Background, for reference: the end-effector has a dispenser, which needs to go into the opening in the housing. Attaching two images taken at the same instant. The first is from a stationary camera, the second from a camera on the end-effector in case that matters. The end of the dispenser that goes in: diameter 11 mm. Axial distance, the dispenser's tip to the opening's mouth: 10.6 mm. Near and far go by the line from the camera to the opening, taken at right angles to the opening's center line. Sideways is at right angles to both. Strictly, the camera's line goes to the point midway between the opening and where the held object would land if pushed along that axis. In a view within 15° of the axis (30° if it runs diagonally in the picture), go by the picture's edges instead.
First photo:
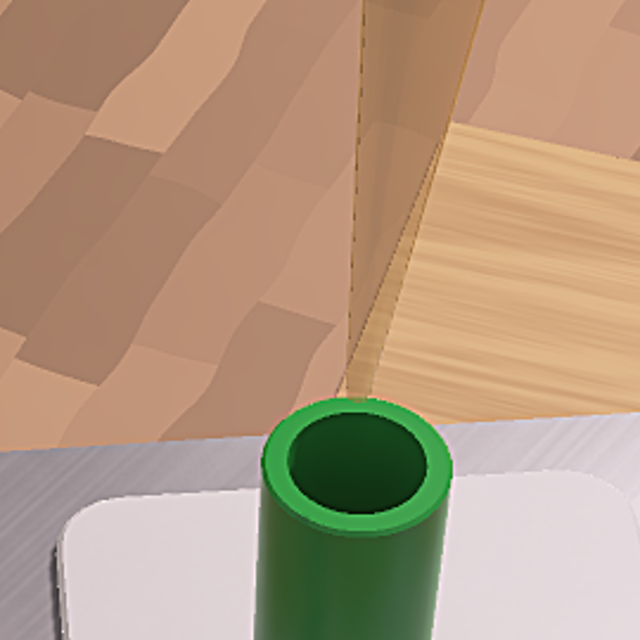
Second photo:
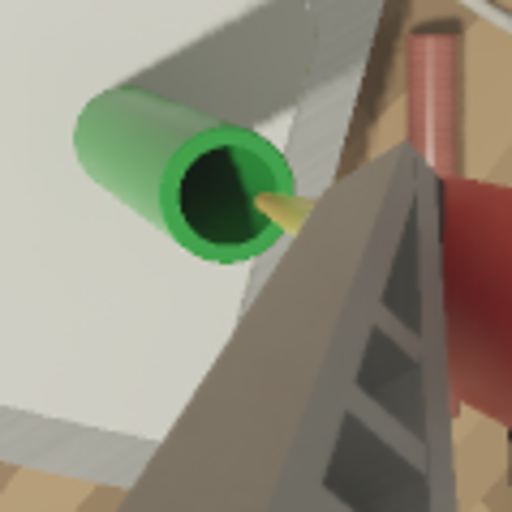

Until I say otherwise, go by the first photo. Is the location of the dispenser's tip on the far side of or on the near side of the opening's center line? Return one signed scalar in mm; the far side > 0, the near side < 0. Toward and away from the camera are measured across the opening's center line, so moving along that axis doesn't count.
-1.4
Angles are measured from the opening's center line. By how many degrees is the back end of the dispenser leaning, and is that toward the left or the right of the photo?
3°, toward the right.
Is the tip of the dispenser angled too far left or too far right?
Too far left
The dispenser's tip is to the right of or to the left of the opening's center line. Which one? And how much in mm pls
Left, 0.5 mm
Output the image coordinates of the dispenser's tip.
(357, 393)
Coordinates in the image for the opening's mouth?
(357, 462)
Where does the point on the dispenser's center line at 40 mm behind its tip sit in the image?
(415, 42)
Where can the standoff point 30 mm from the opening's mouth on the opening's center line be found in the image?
(378, 221)
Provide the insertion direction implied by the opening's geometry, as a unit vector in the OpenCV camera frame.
[0.00, 0.63, 0.78]
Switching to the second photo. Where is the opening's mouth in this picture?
(229, 196)
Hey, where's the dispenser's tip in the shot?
(264, 201)
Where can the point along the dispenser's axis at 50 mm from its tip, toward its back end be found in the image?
(427, 269)
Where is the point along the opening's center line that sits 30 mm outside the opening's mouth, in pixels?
(313, 239)
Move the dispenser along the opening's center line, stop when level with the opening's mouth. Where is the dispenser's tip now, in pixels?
(237, 187)
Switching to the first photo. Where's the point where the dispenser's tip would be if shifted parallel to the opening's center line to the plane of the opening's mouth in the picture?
(351, 473)
